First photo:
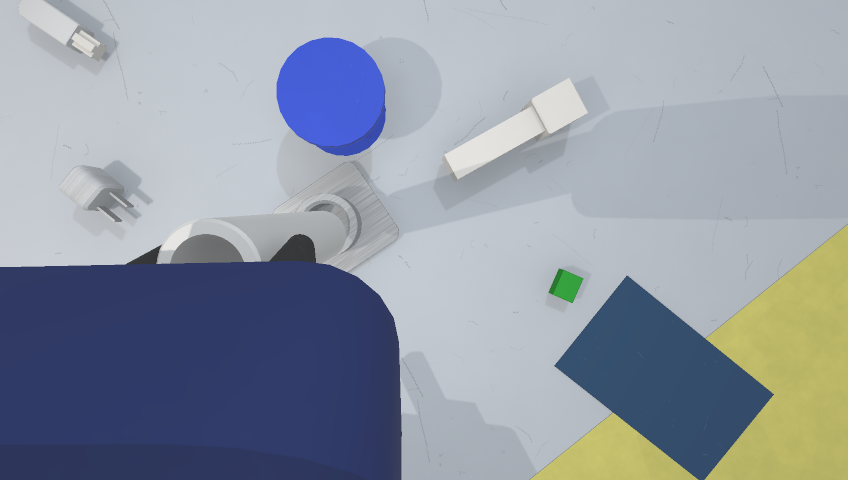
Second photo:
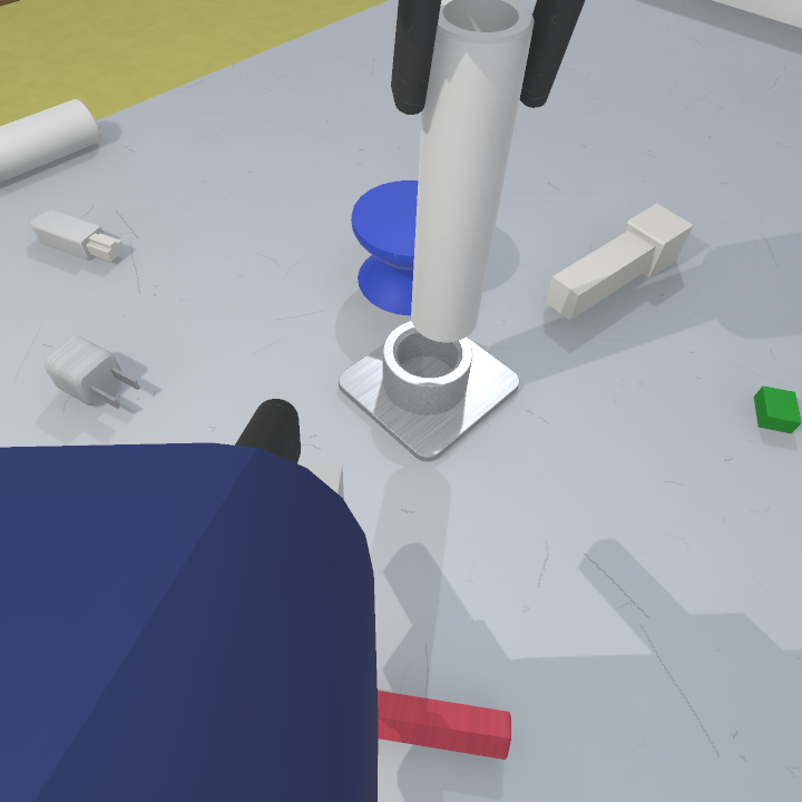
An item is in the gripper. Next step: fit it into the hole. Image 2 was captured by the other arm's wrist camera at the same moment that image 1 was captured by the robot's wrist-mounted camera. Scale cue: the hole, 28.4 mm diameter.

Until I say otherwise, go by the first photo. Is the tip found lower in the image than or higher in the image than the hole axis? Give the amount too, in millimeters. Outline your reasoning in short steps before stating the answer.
Tip at (321, 235), hole at (325, 225)
Gap along the axis ≈ 27.1 mm
Pushed straight in, it lands at (331, 233)
Its miss has a component of 8.6 px toward the bottom of the picture
Scale that way ≈ 1.56 px/mm
Offset = 8.6 / 1.56 = 5.5 mm
=> lower, 5.5 mm

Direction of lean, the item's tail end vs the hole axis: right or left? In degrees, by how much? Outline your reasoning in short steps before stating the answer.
Tip at (321, 235)
50 mm back along its center line: (292, 244)
If it were straight, that would be at (294, 238)
The difference has a component of 2.1 px left
At about 2.3 px/mm, that's 2.1 / 2.3 = 0.9 mm
Its tail end leans asin(0.9 / 50) = 1° that way, so its tip points right
=> left, 1 deg

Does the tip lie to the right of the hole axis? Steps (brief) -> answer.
Tip at (321, 235), hole at (325, 225)
Gap along the axis ≈ 27.1 mm
Pushed straight in, it lands at (331, 233)
Its miss has a component of 6.4 px right
Scale that way ≈ 1.57 px/mm
Offset = 6.4 / 1.57 = 4.1 mm
=> yes

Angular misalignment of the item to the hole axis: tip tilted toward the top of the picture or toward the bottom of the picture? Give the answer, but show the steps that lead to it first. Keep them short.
Tip at (321, 235)
50 mm back along its center line: (292, 244)
If it were straight, that would be at (294, 238)
The difference has a component of 5.8 px toward the bottom of the picture
At about 2.28 px/mm, that's 5.8 / 2.28 = 2.5 mm
Its tail end leans asin(2.5 / 50) = 3° that way, so its tip points toward the top of the picture
=> up

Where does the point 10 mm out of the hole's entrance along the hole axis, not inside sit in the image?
(321, 225)

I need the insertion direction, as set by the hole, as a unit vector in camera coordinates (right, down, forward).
[-0.02, -0.03, 1.00]

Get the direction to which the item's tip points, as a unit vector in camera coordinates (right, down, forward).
[0.00, -0.08, 1.00]

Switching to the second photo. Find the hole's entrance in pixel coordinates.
(427, 351)

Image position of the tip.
(444, 316)

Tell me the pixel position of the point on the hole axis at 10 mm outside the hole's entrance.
(429, 336)

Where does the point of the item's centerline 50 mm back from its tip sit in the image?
(455, 220)

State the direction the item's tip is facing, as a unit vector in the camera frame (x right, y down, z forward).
[-0.03, 0.56, 0.83]

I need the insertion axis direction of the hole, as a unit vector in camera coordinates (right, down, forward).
[-0.04, 0.60, 0.80]

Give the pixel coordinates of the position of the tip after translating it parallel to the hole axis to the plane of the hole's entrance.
(439, 359)

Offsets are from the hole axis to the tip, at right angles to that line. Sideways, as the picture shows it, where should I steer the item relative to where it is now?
Further left

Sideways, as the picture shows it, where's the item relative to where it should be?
Too far right
